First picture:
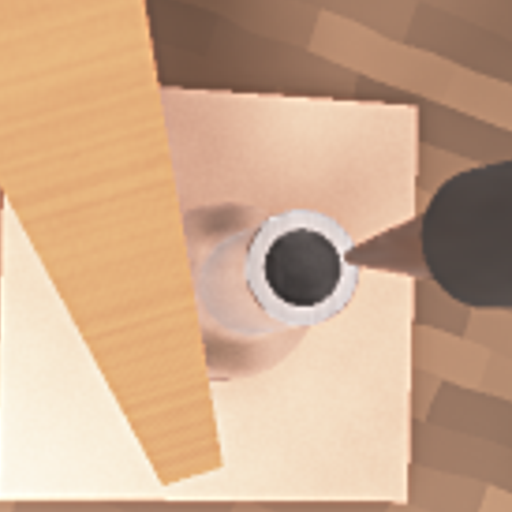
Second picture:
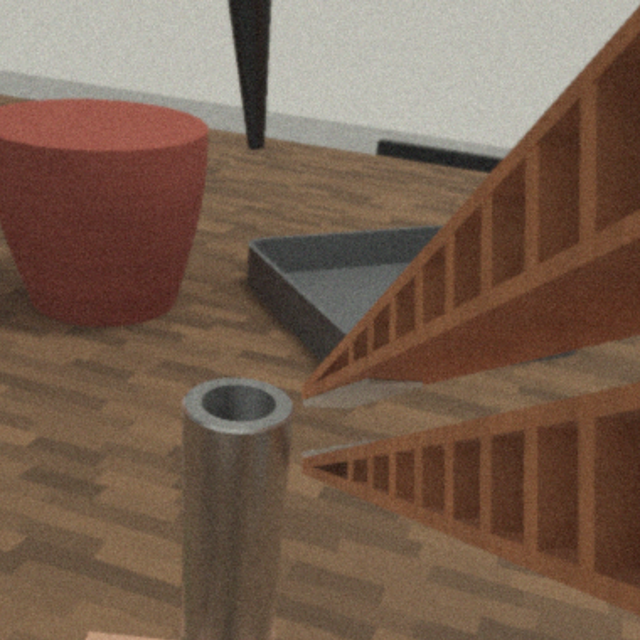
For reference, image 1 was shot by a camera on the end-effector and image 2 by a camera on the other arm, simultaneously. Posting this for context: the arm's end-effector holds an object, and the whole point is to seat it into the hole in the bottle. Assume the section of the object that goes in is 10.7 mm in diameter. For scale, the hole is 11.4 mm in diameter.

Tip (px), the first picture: (350, 257)
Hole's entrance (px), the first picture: (303, 267)
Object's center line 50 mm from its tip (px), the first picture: (500, 236)
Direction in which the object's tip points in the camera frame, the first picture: [-0.41, -0.02, 0.91]
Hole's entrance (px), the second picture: (238, 402)
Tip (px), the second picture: (256, 147)
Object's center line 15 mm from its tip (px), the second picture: (250, 11)
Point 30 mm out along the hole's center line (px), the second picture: (247, 200)
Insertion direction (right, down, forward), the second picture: [-0.07, 0.81, 0.58]
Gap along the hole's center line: 36.4 mm
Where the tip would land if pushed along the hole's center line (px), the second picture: (244, 400)
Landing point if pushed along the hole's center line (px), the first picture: (297, 272)
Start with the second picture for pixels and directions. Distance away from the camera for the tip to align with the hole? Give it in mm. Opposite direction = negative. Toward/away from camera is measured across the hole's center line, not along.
-0.7
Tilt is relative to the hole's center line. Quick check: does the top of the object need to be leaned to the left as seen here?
No.
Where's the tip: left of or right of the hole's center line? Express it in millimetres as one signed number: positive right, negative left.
+0.8
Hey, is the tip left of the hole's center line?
No
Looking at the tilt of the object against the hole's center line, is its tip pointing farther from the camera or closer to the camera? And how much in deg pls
Closer, 1 deg
